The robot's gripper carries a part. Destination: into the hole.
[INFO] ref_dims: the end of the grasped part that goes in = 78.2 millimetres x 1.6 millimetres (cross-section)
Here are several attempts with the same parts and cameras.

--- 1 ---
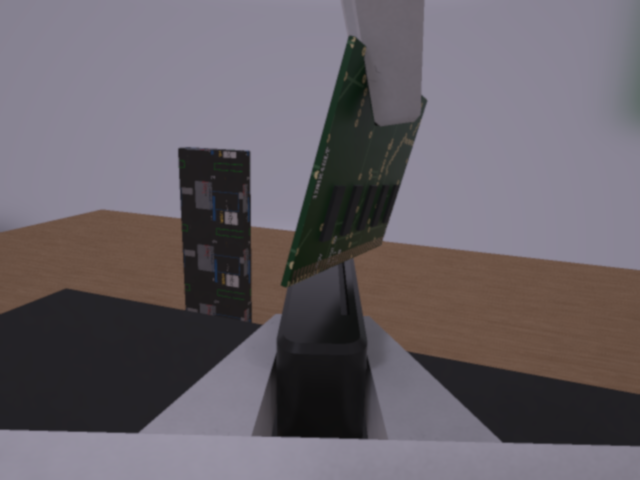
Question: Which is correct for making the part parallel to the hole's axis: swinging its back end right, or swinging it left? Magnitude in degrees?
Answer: 14° left
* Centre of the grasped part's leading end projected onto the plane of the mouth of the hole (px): [342, 280]
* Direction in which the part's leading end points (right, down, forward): [-0.27, 0.94, 0.23]

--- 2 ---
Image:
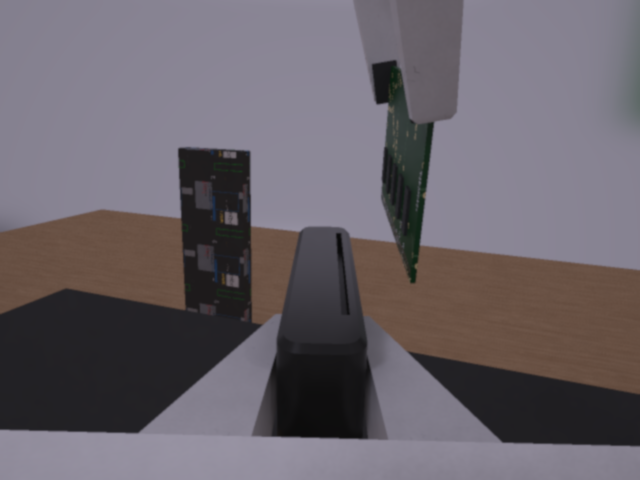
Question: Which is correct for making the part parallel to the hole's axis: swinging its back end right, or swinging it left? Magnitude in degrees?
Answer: 1° left
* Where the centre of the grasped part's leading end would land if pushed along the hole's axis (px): [393, 251]
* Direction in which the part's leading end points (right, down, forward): [-0.03, 0.92, 0.39]

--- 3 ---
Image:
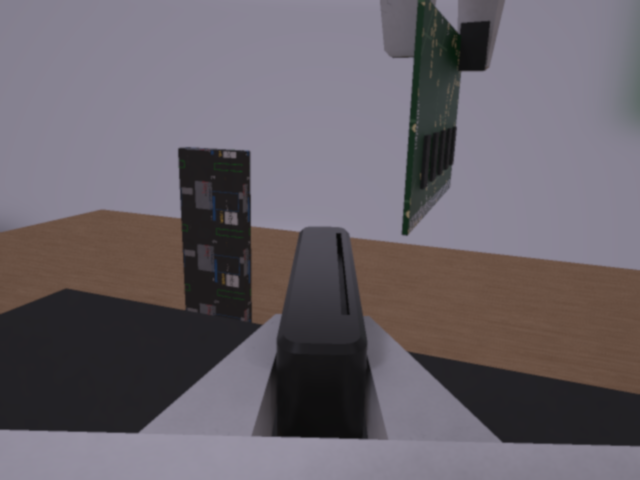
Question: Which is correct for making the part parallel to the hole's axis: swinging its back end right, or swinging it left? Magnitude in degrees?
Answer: 0°
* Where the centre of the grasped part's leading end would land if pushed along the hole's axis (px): [426, 265]
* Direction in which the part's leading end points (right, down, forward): [-0.02, 0.96, 0.28]

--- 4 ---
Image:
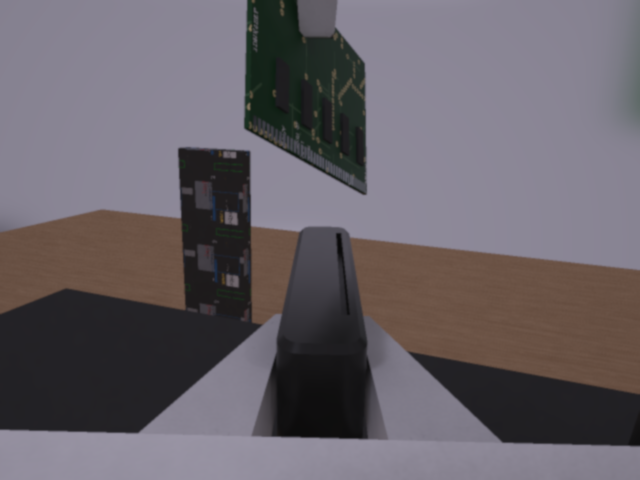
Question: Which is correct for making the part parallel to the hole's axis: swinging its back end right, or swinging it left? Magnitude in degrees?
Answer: 2° right
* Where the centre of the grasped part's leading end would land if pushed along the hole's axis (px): [317, 263]
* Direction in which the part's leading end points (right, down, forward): [0.00, 0.99, -0.14]

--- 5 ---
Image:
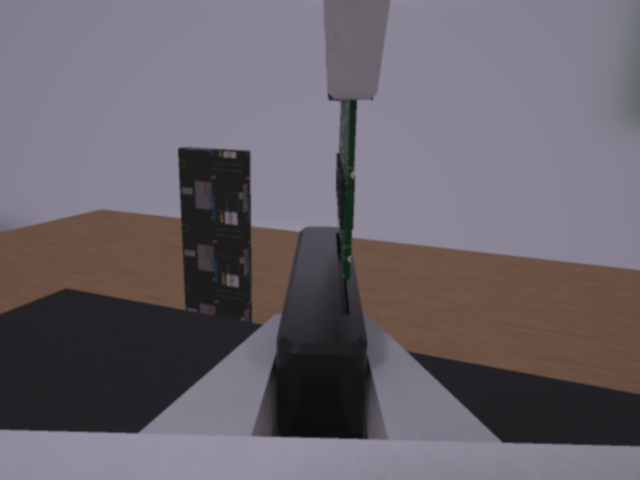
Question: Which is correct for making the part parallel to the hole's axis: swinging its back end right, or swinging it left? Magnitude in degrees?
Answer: 0°
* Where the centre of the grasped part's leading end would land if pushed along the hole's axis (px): [341, 264]
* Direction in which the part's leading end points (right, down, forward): [-0.02, 0.96, 0.28]

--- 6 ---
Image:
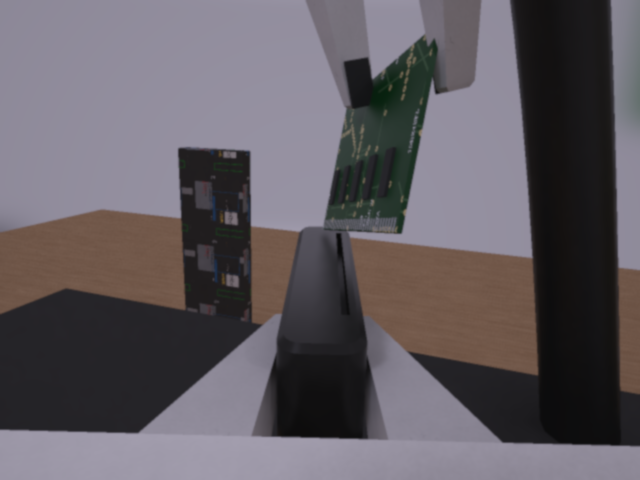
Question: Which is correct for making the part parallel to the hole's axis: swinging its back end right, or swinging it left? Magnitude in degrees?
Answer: 9° left
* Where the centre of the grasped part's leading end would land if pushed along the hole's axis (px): [351, 261]
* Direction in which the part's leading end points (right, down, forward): [-0.19, 0.98, -0.01]

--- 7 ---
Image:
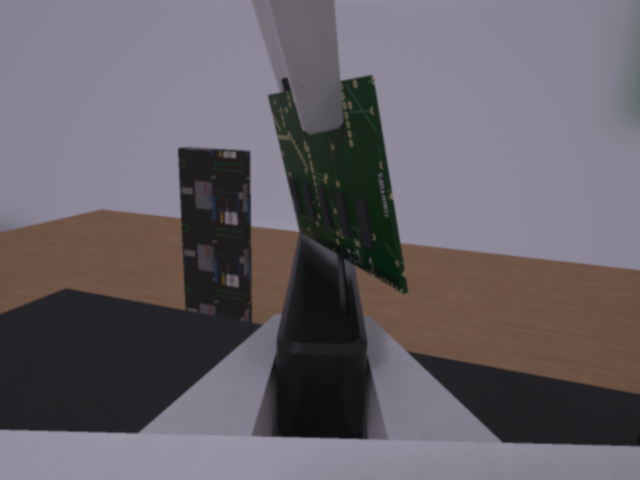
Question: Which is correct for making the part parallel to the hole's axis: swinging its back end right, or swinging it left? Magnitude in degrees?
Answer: 13° right
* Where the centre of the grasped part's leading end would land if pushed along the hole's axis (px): [341, 263]
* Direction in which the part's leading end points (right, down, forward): [0.20, 0.93, 0.31]

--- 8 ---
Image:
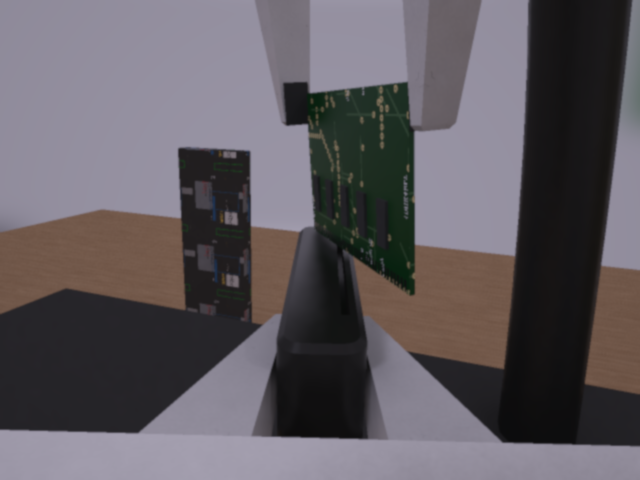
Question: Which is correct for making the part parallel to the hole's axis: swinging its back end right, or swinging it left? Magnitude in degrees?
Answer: 4° right
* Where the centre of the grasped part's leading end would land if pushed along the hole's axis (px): [353, 259]
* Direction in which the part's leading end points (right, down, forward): [0.06, 0.96, 0.28]
